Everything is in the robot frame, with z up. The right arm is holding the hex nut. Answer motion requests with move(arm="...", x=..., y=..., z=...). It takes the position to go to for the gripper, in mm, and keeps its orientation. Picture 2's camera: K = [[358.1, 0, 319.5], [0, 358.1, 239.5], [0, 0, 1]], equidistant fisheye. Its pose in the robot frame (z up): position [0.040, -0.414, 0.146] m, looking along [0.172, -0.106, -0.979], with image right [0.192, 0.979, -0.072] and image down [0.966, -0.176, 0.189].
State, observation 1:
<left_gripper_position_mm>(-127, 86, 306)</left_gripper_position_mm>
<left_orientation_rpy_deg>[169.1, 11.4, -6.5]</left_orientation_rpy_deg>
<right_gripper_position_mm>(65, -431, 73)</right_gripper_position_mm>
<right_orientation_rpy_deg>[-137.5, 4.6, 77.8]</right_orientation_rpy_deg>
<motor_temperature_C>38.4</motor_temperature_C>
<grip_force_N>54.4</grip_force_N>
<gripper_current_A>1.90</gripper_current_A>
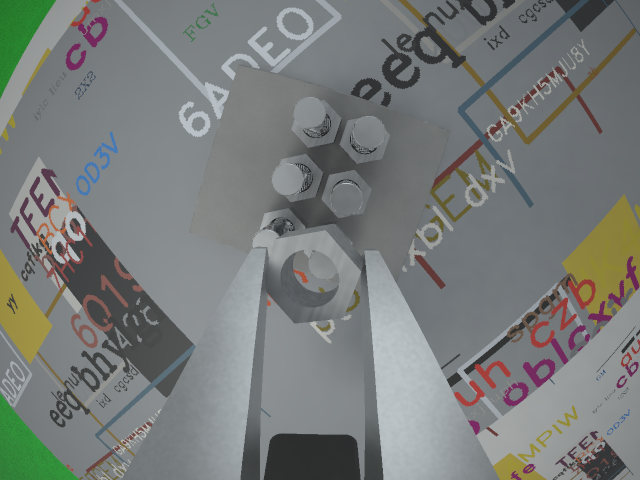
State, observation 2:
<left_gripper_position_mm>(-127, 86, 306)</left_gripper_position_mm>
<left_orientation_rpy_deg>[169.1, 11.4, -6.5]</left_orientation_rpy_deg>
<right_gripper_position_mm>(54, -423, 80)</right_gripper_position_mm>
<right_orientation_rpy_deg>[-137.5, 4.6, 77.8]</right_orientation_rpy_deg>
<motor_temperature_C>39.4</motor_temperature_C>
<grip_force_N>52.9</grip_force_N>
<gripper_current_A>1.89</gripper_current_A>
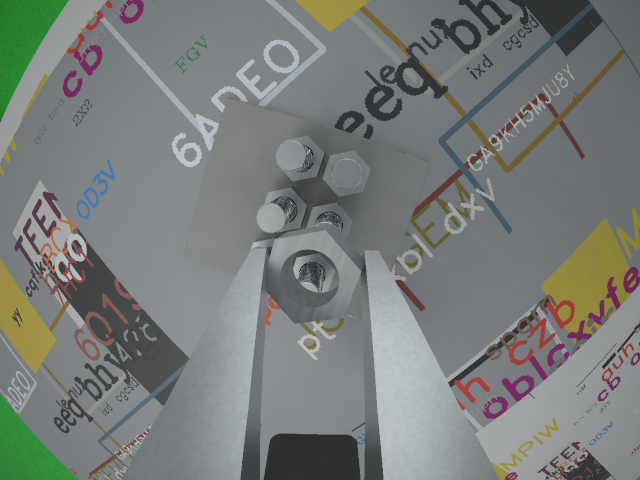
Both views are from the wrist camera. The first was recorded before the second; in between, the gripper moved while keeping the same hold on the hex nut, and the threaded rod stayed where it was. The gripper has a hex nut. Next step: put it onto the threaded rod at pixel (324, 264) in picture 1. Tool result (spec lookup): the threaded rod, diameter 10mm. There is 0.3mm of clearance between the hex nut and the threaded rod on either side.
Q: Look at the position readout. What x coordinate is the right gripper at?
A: 54
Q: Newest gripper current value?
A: 1.89 A
